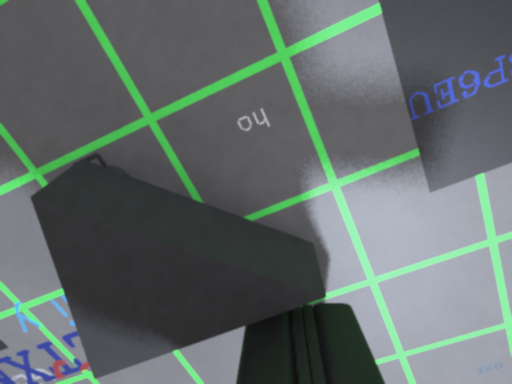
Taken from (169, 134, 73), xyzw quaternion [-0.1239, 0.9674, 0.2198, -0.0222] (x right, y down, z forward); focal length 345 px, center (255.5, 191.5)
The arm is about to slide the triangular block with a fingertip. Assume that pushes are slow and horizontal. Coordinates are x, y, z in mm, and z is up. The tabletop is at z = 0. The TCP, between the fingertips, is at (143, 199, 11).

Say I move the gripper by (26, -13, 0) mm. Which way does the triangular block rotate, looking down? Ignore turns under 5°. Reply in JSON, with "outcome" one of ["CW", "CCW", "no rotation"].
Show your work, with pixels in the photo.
The push goes from (298, 337) to (204, 276).
In the photo, it goes mostly left.
The center of mass is at (164, 269). Projected to the push's height, it's at (162, 274).
The push's line passes above the center of mass.
Pushing left, above the center of mass, turns it counterclockwise.
Answer: {"outcome": "CCW"}

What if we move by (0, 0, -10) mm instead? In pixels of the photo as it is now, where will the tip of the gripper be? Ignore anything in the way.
(294, 307)

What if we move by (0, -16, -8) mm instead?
(313, 268)
